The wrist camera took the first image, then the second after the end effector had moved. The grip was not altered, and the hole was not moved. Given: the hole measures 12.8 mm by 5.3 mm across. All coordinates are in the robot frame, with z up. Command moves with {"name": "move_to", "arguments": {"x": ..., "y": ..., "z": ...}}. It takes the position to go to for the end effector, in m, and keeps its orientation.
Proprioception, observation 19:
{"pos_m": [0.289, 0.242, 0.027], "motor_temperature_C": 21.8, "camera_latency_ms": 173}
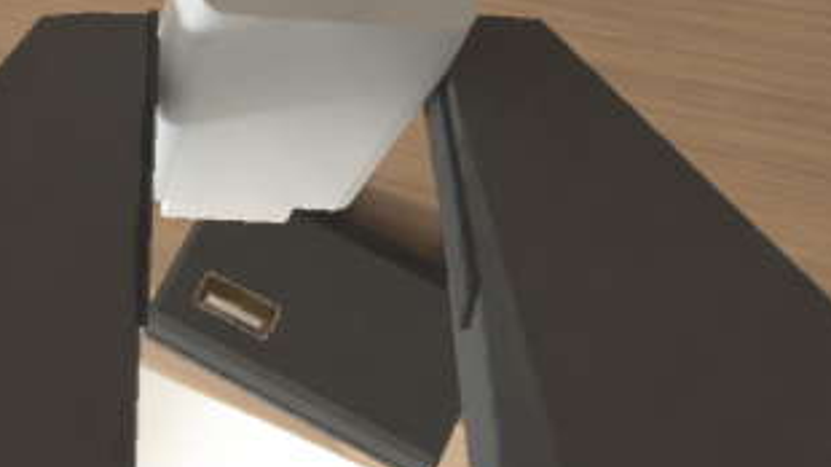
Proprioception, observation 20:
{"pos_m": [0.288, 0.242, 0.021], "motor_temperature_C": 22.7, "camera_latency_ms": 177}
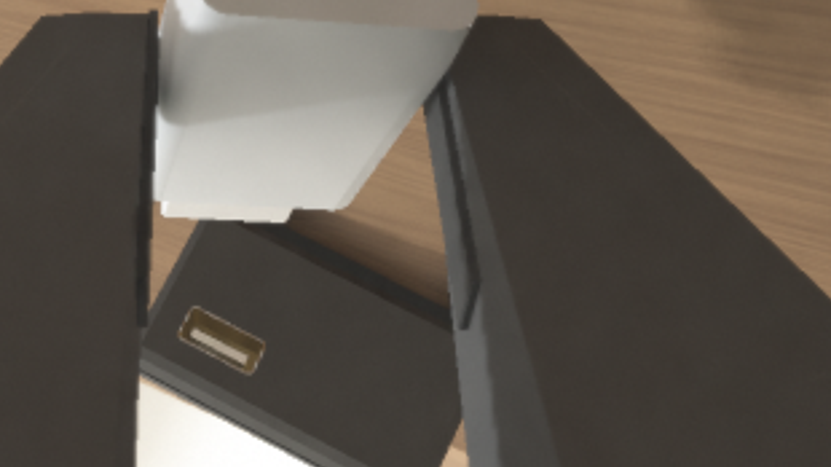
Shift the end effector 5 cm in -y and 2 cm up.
{"name": "move_to", "arguments": {"x": 0.288, "y": 0.192, "z": 0.041}}
